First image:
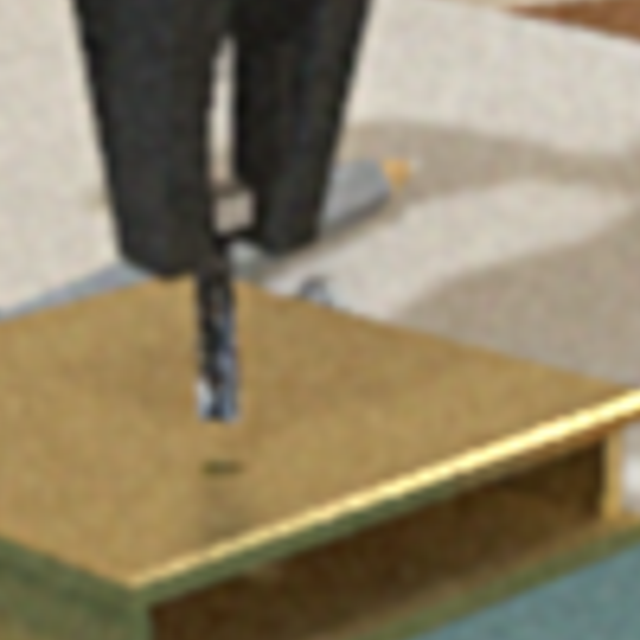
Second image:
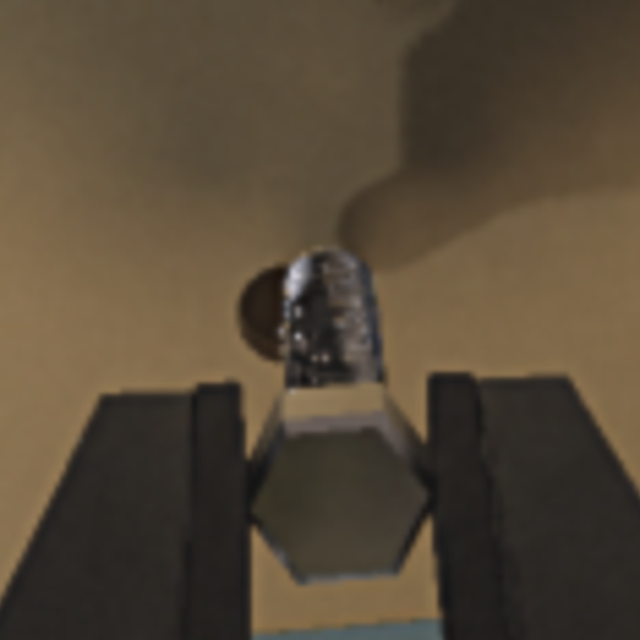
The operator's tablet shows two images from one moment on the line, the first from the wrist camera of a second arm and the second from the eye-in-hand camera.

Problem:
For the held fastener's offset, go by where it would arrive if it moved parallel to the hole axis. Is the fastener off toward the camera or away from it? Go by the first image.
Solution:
away
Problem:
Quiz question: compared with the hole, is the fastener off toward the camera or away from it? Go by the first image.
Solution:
Away from it
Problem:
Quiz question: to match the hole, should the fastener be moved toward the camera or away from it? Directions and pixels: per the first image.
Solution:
Toward it
